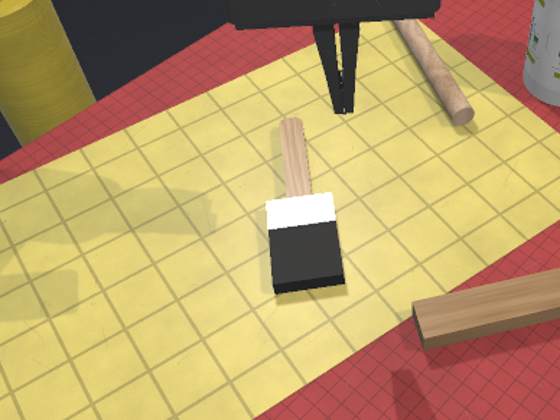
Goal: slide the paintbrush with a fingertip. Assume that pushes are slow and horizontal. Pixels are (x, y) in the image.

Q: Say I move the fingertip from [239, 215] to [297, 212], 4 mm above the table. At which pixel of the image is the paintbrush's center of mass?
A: [301, 210]

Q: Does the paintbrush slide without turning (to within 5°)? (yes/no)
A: yes
